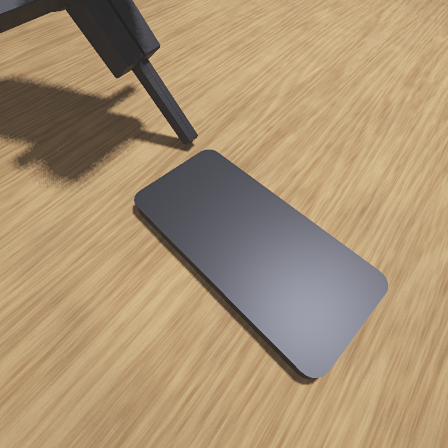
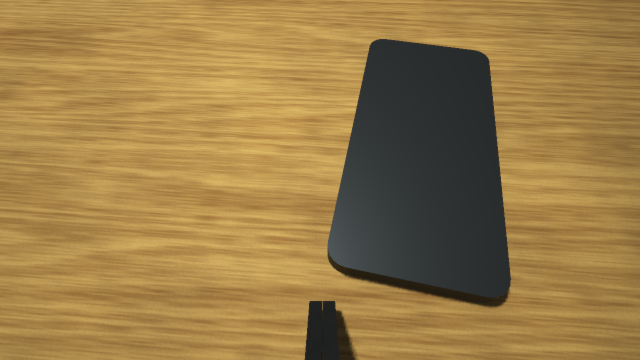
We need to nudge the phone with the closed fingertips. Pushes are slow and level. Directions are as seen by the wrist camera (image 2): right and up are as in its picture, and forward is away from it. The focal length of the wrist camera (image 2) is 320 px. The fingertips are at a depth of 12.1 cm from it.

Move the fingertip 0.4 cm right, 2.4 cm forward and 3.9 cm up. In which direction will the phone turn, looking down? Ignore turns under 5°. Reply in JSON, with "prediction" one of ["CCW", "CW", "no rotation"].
{"prediction": "CW"}
